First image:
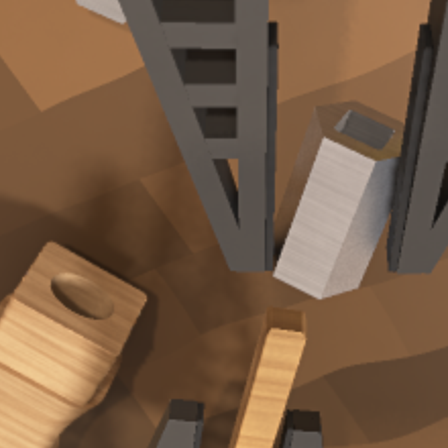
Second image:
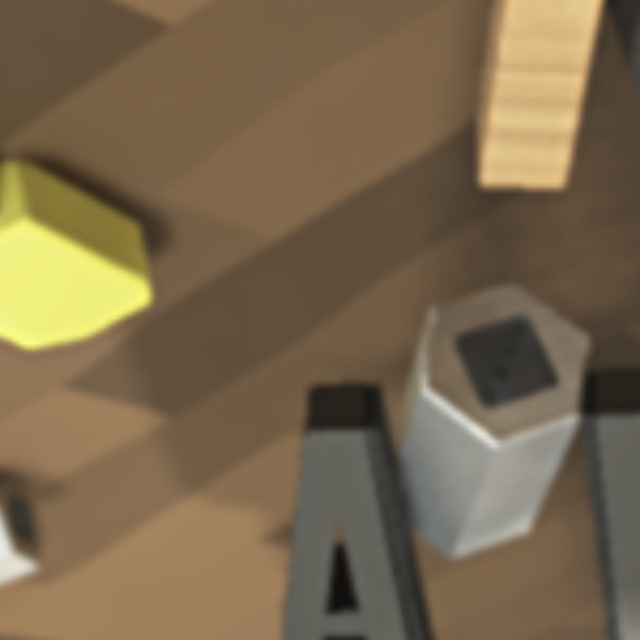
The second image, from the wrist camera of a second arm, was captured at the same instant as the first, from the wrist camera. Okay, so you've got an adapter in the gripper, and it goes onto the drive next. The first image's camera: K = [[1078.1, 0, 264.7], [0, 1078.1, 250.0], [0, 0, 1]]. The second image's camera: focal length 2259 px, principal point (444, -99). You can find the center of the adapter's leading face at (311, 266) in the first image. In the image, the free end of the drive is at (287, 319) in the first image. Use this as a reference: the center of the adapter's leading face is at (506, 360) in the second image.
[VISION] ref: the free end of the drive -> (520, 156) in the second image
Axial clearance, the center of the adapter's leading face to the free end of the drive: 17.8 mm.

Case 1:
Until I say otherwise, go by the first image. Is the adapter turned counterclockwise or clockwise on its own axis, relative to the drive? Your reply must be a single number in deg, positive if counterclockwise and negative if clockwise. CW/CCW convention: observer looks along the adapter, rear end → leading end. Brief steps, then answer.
Across its leading end, its midline runs from (269, 246) to (354, 288)
Matched to the drive, that would run from (265, 257) to (356, 276)
So it's rolled about 24° clockwise
=> -24

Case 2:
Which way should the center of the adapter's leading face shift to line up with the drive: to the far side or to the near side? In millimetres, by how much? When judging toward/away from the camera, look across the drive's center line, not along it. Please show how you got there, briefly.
The first image: leading end at (311, 266), drive at (287, 319)
The second image: leading end at (506, 360), drive at (520, 156)
Let g be the gap along the axis, d the offset away from the first image's camera, and s the offset to the right in the first image
s ≈ 1.2 mm
In the first image it looks 8.1 mm out along the axis: 0.73 g + 0.68 d = 8.1
In the second image it looks 15.8 mm out along the axis: 0.56 g - 0.77 d + 0.3 s = 15.8
Solving: g = 17.7 mm, d = -7.1 mm
=> 7.1 mm to the far side

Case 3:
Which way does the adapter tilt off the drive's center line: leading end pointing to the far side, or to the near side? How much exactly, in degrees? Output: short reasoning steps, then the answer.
Leading end at (311, 266)
20 mm back along its center line: (356, 151)
If it were straight, that would be at (345, 154)
The difference has a component of 6.2 px to the far side
At about 4.29 px/mm, that's 6.2 / 4.29 = 1.4 mm
Its rear end leans asin(1.4 / 20) = 4° that way, so its leading end points to the near side
=> 4 deg to the near side

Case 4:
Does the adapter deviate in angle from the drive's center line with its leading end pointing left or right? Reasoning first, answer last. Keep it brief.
Leading end at (311, 266)
20 mm back along its center line: (356, 151)
If it were straight, that would be at (345, 154)
The difference has a component of 9.8 px right
At about 7.69 px/mm, that's 9.8 / 7.69 = 1.3 mm
Its rear end leans asin(1.3 / 20) = 4° that way, so its leading end points left
=> left
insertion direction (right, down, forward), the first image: [-0.19, 0.74, 0.64]
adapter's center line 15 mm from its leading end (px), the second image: (475, 439)
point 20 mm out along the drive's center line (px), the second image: (497, 294)
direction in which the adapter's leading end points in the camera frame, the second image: [0.15, -0.60, -0.79]
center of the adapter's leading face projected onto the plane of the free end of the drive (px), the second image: (528, 239)
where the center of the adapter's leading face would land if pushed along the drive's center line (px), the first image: (285, 352)
